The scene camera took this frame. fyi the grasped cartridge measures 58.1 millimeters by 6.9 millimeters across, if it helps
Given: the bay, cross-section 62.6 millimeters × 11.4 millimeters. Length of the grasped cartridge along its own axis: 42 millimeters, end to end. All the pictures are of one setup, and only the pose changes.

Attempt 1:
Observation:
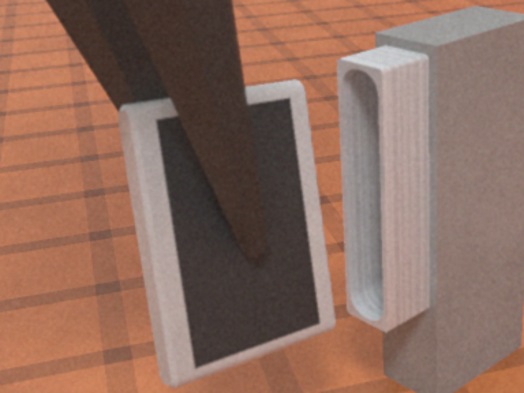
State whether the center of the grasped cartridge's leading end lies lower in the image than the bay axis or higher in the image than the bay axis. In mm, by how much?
3 mm higher

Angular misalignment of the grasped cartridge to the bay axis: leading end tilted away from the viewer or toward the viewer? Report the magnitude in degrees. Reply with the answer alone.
1 deg toward

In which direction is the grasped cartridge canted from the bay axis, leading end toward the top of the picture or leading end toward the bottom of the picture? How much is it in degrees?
7 deg down

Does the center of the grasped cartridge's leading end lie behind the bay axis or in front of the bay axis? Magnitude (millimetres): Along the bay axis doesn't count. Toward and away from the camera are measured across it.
5 mm behind
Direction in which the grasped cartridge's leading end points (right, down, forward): [0.76, -0.19, 0.62]

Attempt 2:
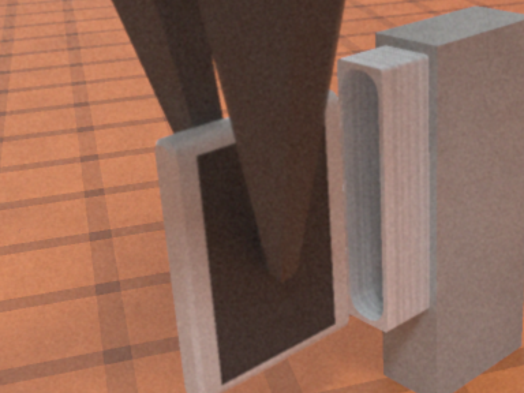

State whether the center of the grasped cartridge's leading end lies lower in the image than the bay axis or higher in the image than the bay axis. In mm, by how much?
0 mm

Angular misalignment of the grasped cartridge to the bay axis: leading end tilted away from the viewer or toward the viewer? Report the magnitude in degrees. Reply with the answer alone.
0 deg

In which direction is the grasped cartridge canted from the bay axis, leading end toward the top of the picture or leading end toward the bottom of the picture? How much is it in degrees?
0 deg

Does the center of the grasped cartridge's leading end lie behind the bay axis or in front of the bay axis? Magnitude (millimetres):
0 mm
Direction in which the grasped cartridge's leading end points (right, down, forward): [0.71, -0.30, 0.64]

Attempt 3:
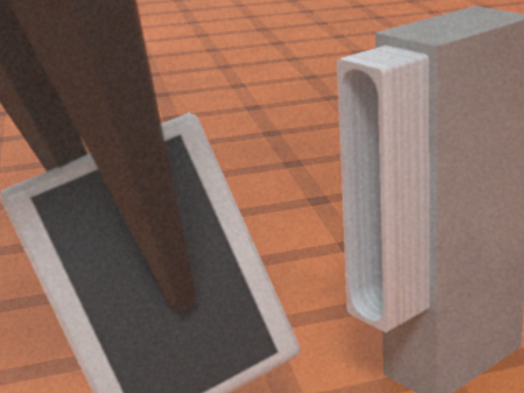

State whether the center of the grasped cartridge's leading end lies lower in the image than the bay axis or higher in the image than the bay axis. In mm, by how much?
3 mm higher

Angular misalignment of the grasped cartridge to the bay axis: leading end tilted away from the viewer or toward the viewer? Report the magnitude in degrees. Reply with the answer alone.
19 deg toward

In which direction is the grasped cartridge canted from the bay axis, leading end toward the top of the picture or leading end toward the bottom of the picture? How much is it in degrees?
3 deg up

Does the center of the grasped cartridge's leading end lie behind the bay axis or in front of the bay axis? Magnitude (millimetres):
7 mm behind
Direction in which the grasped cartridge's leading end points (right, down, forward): [0.84, -0.40, 0.36]

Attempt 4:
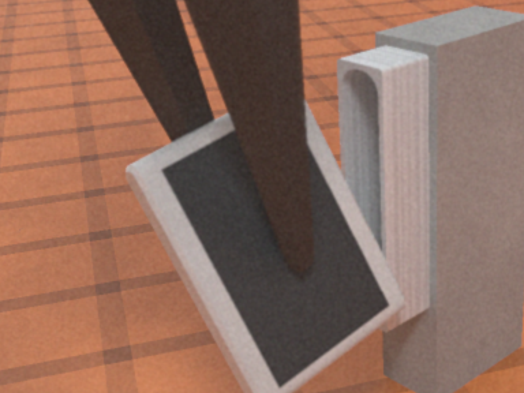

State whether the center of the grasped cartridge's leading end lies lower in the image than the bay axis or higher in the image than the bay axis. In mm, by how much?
2 mm higher

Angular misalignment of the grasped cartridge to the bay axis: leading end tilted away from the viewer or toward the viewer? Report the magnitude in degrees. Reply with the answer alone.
8 deg toward

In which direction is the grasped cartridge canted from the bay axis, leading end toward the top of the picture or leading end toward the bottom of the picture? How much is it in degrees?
9 deg up

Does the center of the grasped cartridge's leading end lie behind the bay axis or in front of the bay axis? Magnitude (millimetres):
2 mm in front
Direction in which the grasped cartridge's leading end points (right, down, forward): [0.72, -0.46, 0.52]

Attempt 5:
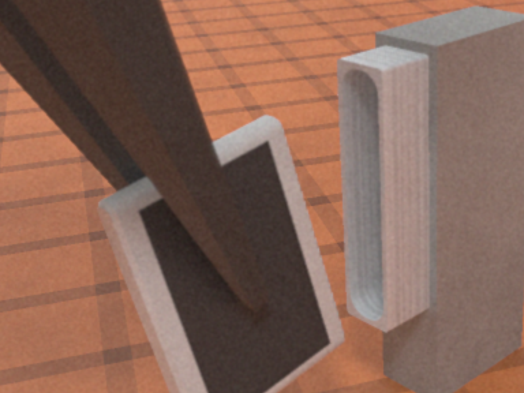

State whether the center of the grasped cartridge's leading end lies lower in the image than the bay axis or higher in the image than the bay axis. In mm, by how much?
2 mm lower

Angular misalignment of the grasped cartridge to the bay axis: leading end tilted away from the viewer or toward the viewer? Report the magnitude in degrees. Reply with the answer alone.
5 deg toward

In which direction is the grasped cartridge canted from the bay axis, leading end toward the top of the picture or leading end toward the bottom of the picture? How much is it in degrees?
8 deg up

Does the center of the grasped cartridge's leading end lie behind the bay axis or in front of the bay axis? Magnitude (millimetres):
4 mm behind
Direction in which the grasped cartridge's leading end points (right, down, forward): [0.69, -0.43, 0.58]

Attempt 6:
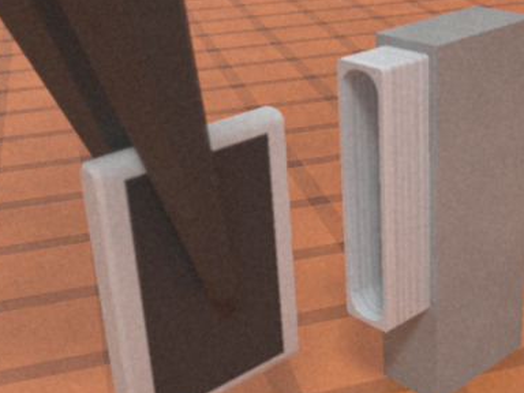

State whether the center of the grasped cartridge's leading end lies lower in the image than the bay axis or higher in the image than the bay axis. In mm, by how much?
0 mm

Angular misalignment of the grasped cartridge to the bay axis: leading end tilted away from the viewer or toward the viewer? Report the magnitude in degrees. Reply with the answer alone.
0 deg

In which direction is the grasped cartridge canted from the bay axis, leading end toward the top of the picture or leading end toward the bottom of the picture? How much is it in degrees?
0 deg

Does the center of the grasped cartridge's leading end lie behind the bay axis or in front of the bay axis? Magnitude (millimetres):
0 mm
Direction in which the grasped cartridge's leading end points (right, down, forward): [0.71, -0.29, 0.64]

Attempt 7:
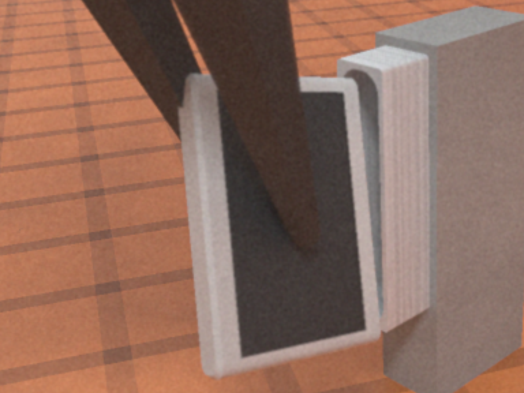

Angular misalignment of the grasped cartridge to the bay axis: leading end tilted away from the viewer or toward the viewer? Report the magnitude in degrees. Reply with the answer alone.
4 deg away

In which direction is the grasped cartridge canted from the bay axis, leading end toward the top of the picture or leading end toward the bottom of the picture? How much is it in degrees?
13 deg down

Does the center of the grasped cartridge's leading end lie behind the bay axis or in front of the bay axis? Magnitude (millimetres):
7 mm in front
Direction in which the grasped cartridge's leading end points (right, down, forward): [0.73, -0.06, 0.68]

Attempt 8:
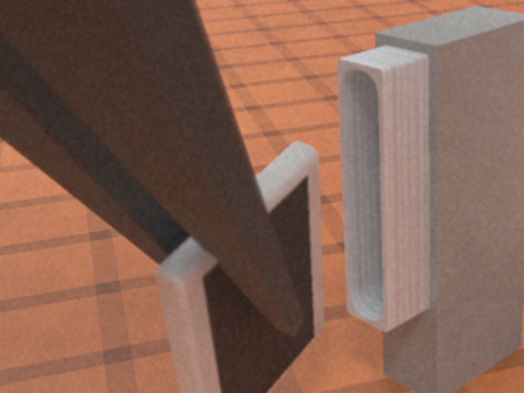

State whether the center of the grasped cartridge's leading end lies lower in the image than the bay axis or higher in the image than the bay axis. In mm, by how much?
4 mm lower

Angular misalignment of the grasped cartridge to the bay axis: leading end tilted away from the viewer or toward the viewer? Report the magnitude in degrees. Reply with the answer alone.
1 deg away

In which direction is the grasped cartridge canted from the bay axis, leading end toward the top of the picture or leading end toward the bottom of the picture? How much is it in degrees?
19 deg up

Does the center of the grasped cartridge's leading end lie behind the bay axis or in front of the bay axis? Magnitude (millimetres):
2 mm behind
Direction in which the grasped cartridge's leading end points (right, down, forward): [0.53, -0.56, 0.63]
